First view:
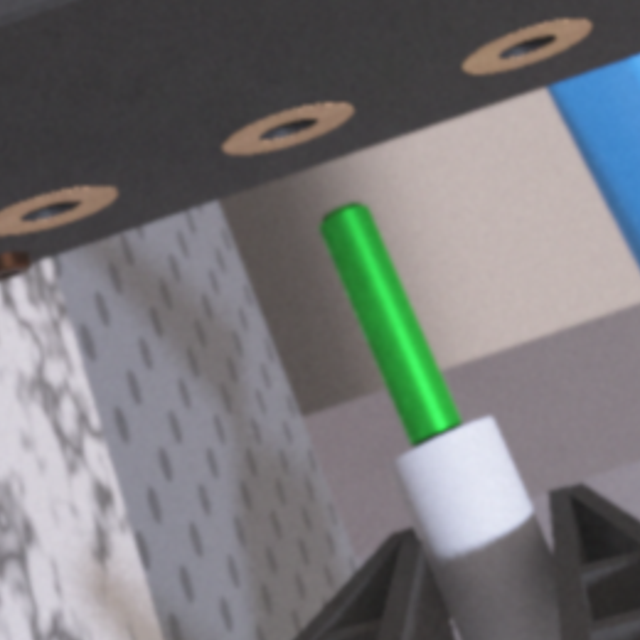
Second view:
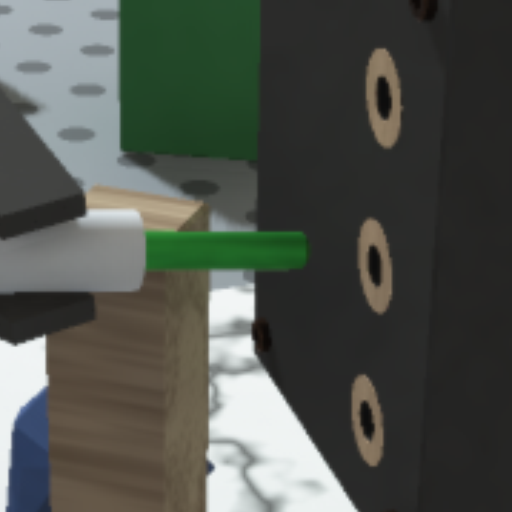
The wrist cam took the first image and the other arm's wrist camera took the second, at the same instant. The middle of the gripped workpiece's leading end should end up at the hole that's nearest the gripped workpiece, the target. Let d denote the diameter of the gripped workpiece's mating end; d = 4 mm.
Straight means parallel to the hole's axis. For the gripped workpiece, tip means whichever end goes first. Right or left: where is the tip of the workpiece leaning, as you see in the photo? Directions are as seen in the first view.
left

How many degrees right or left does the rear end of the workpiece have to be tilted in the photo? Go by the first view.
6° left.

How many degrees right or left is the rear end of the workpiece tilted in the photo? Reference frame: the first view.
6° right.

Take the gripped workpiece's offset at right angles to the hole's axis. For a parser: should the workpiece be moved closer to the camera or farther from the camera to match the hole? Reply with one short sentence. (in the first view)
It should be moved farther from the camera.

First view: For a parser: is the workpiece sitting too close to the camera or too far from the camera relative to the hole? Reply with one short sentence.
It is too close to the camera.

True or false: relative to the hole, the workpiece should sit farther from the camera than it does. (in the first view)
True

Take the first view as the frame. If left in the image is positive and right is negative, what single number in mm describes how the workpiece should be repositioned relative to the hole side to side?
+1.9 mm

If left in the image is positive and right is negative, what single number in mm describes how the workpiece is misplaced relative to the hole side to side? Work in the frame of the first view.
-1.9 mm
